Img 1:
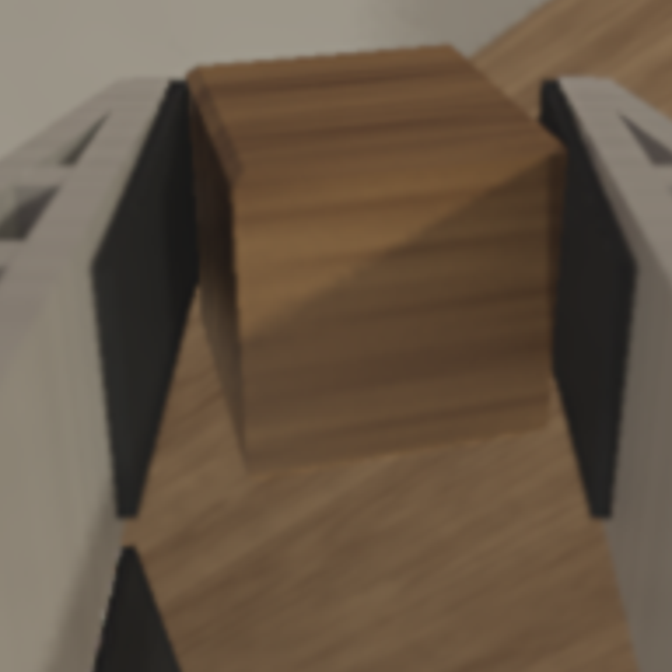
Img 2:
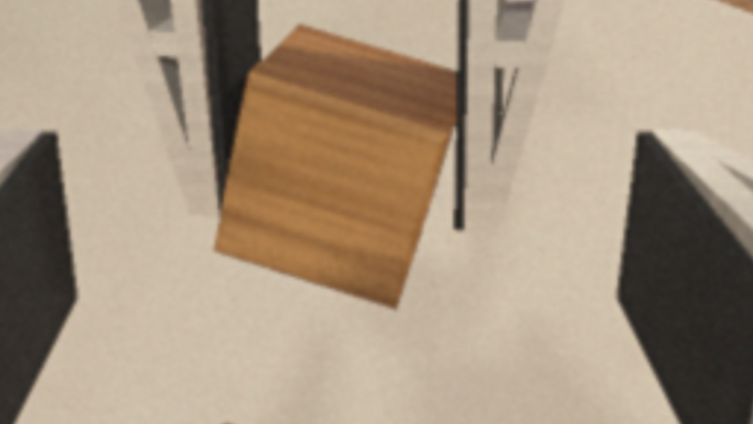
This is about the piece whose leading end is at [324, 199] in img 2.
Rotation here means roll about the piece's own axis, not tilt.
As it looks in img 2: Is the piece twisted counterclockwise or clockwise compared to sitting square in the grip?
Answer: Clockwise
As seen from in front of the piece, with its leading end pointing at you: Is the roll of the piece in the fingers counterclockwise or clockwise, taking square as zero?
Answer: Clockwise
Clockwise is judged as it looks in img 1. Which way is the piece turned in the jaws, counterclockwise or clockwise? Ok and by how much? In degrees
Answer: 15 degrees counterclockwise
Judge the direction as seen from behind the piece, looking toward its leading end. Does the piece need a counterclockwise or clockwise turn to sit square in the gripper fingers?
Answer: Clockwise
